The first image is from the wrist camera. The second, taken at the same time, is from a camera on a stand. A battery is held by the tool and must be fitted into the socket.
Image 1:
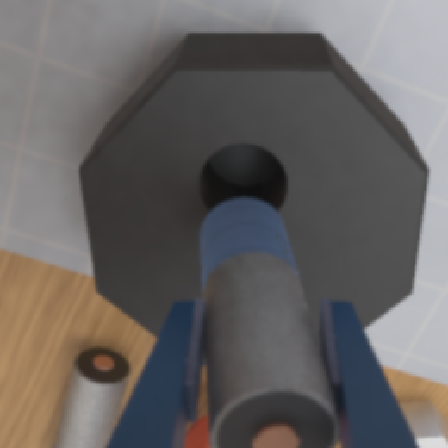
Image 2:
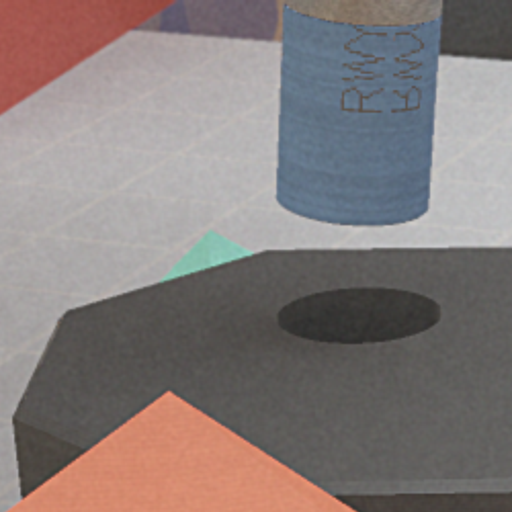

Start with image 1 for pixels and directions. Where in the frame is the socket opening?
(243, 186)
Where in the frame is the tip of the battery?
(242, 236)
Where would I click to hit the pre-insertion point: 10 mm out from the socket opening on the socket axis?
(242, 202)
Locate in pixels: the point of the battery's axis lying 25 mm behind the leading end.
(251, 289)
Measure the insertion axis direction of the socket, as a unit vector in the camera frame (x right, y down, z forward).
[0.00, -0.52, 0.85]
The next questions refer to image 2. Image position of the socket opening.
(359, 314)
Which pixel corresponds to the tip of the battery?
(352, 203)
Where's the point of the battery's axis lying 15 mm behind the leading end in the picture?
(358, 97)
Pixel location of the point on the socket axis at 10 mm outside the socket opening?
(356, 247)
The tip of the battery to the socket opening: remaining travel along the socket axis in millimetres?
18.1 mm
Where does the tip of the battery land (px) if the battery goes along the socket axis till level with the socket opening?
(359, 328)
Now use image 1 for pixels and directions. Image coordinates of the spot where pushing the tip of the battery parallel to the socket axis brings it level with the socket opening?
(244, 205)
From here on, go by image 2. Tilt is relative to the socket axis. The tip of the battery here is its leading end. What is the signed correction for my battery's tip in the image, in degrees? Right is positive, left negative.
6°
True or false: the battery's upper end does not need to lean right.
true
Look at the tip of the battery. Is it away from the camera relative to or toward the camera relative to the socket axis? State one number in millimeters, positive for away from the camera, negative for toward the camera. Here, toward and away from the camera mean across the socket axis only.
-5.5
